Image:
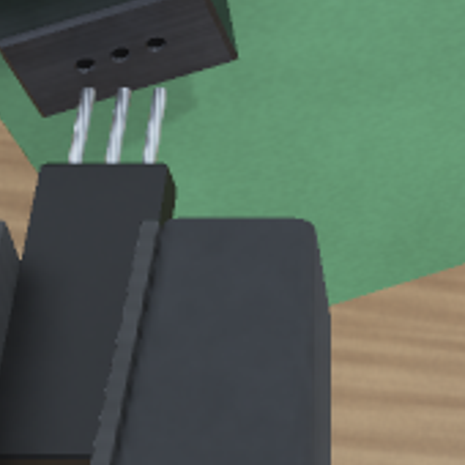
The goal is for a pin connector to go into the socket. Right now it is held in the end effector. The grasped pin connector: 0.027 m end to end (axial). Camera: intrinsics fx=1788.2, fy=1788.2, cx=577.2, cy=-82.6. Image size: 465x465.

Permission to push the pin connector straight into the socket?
No. Swing the pin connector's rear end 15 degrees right and 6 degrees to the near side, pivoting on its tip. Turn it 7 degrees counterclockwise, as seen from its rear end. Move the pin connector 2.2 mm to the near side. Then guide it straight in.
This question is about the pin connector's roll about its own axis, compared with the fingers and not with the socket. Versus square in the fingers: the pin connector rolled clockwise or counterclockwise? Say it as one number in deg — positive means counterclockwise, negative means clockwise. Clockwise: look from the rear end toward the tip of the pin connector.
0
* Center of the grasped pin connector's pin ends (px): (124, 91)
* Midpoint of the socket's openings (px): (120, 54)
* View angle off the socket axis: 51 degrees
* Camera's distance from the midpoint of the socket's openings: 13.0 cm
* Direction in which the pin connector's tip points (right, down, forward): [0.00, -0.80, 0.59]
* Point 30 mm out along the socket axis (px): (175, 443)
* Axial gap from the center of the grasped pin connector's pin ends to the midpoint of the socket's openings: 1.6 mm
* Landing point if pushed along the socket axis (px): (122, 73)
